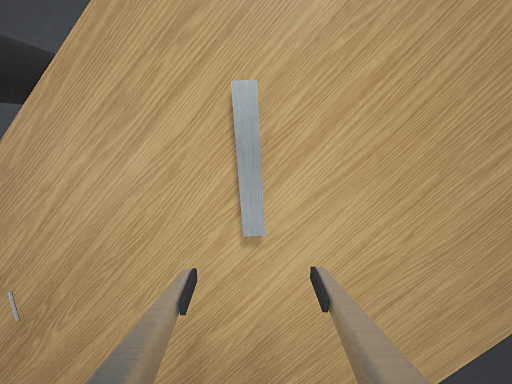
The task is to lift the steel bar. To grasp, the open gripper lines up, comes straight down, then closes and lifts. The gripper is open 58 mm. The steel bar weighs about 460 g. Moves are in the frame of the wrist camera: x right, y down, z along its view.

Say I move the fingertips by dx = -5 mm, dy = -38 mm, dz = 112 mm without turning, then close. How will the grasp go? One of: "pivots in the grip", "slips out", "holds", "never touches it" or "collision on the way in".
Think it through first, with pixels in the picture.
Open fingertips: [220, 196] and [279, 195]
Their height above the table: 9 mm
Way in: clear.
The fingers overlap it by 11 mm from their tips.
Width at the pads: 21 mm
Once gripped, the pads press on it head-on.
Weight: about 460 g
Center of mass: [249, 163], 32 mm horizontally from the middle of where it's gripped
The pads can hold that.
Answer: holds
